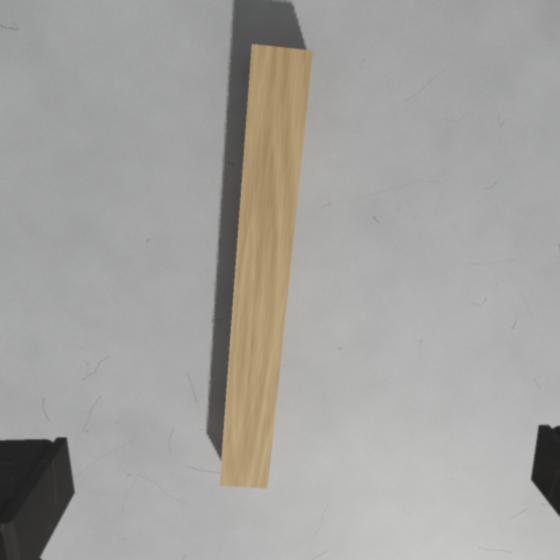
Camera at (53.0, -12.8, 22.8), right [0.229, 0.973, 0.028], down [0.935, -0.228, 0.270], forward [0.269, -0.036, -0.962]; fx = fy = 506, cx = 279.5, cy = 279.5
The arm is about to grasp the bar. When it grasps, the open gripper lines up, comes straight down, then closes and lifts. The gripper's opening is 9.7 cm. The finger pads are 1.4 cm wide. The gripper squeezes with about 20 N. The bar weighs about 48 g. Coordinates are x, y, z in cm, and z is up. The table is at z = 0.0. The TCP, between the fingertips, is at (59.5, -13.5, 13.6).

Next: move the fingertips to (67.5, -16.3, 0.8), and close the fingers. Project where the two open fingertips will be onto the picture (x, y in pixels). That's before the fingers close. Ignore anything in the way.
(167, 451) and (362, 446)

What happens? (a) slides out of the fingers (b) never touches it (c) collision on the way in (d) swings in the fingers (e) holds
e
